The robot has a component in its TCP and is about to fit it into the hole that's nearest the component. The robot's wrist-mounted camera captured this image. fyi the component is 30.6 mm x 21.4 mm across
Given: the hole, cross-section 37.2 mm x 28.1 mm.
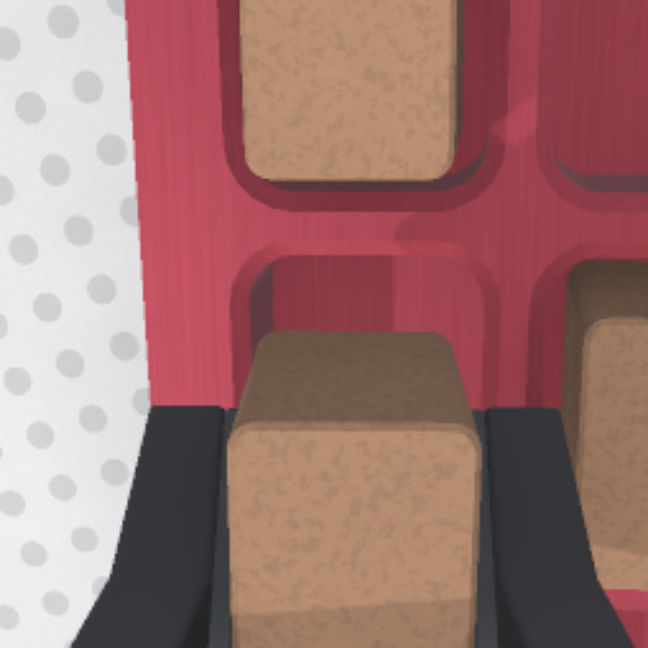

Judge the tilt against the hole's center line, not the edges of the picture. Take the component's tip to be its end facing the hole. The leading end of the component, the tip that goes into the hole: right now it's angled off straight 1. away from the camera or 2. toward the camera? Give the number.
1
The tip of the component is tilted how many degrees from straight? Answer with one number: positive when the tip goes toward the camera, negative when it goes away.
-2°
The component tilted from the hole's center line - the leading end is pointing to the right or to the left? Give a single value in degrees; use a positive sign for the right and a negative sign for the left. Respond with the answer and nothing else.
-5
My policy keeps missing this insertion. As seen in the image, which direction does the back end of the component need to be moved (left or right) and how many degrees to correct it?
Left, 5 degrees
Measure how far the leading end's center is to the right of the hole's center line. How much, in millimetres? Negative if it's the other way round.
0.7
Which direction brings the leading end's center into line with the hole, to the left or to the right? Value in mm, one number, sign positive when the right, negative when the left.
-0.7
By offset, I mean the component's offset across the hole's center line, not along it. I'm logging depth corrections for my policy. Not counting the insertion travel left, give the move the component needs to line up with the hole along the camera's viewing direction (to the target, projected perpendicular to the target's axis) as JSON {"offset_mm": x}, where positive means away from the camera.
{"offset_mm": -2.1}
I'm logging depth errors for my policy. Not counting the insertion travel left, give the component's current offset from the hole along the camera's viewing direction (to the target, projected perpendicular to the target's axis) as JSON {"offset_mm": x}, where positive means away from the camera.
{"offset_mm": 2.1}
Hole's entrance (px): x=364, y=412
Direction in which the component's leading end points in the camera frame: [0.01, -0.36, 0.93]
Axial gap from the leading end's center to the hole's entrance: 13.7 mm
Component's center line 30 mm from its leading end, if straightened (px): x=322, y=565
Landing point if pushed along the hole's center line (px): x=365, y=430
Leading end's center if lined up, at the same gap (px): x=353, y=446
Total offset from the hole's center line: 2.2 mm
